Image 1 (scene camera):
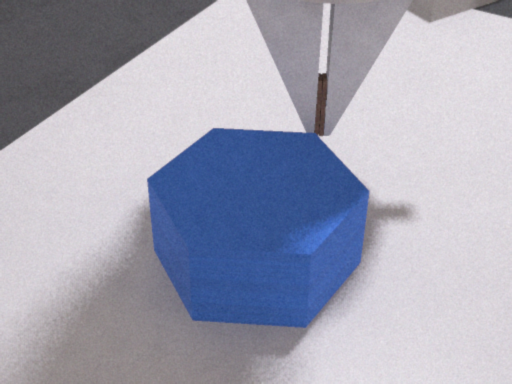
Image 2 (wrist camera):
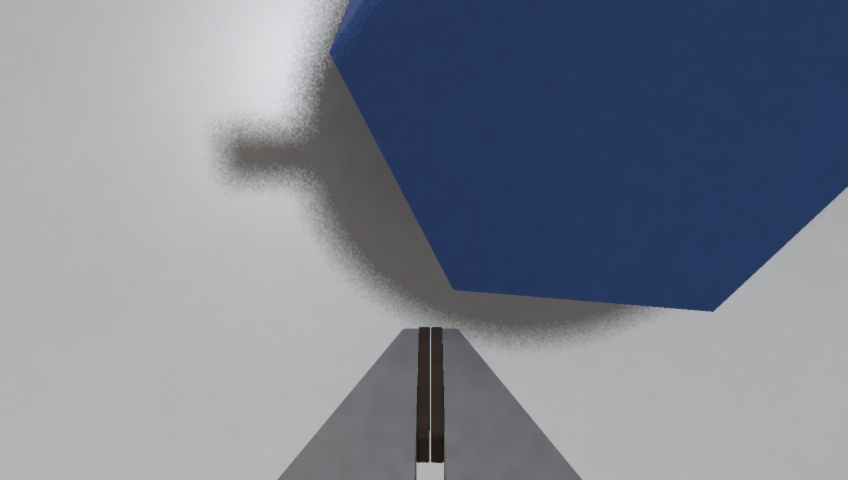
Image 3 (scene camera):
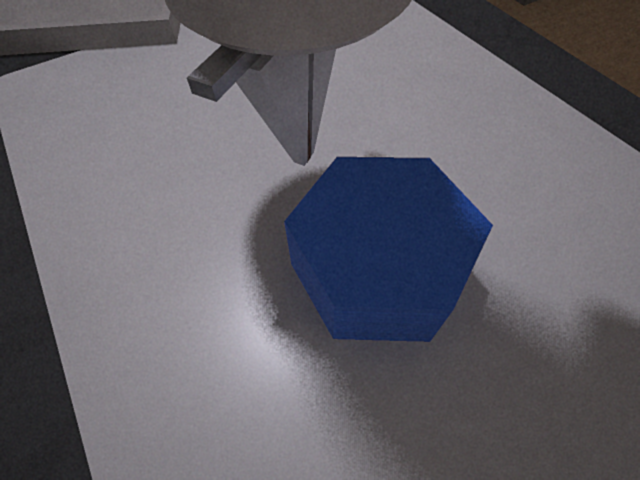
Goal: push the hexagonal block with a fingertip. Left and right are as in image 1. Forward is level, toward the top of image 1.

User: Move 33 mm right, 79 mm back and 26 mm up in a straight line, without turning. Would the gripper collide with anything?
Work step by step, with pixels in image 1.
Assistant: Path of the gripper's tip: (318, 133) to (434, 204)
Height above the table: 23 mm to 49 mm
Nothing is in the way.
Answer: No
